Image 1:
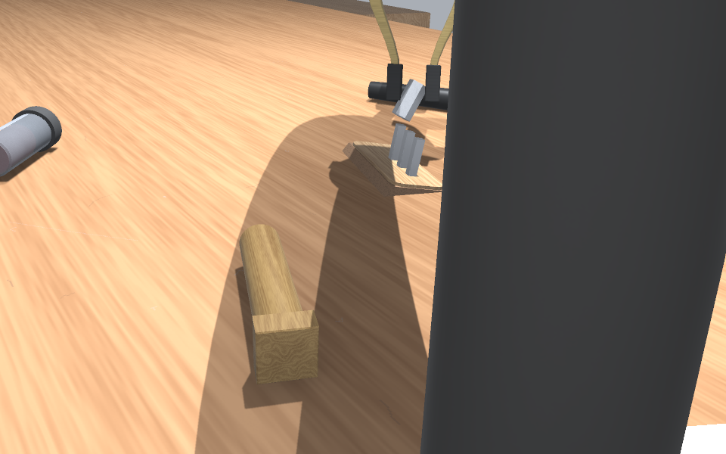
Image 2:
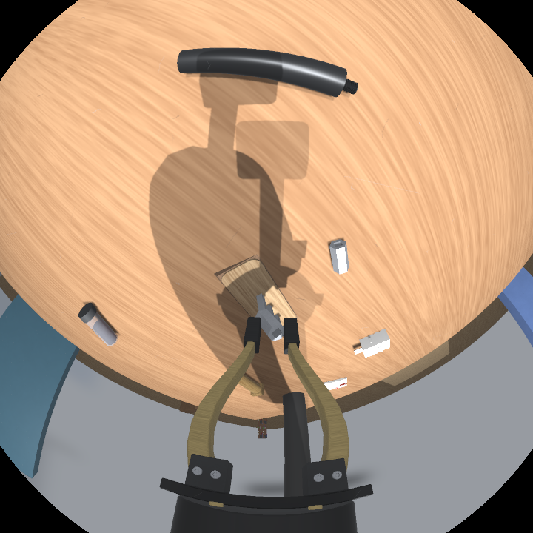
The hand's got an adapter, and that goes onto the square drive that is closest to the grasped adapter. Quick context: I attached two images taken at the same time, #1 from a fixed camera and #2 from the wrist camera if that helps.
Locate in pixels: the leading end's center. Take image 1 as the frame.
(400, 117)
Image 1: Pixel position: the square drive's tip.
(401, 124)
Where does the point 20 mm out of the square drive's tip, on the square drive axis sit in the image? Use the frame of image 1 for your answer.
(407, 98)
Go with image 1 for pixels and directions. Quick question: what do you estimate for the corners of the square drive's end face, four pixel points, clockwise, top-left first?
(395, 123), (403, 124), (406, 126), (398, 125)
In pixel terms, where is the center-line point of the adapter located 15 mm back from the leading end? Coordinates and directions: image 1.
(410, 99)
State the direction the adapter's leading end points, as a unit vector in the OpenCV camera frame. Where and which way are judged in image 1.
[-0.48, 0.87, 0.12]
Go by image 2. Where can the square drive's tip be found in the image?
(264, 315)
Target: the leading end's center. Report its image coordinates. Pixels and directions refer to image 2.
(262, 316)
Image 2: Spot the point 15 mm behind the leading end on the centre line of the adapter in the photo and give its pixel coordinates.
(269, 324)
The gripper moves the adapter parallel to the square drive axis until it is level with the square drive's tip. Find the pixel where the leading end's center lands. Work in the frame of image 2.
(261, 312)
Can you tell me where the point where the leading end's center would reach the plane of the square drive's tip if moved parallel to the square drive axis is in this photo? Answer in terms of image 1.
(399, 123)
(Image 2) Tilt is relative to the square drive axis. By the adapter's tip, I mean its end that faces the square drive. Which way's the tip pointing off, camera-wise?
Away from the camera.
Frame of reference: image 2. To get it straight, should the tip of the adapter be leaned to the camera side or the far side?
Lean it 14° to the camera side.
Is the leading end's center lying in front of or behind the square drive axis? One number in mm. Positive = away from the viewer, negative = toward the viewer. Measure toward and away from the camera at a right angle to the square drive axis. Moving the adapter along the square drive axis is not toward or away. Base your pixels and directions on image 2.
-4.7
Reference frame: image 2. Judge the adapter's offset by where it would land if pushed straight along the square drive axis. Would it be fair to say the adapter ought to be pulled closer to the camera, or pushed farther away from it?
pushed
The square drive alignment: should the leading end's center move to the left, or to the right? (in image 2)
Right
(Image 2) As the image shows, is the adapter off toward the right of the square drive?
No
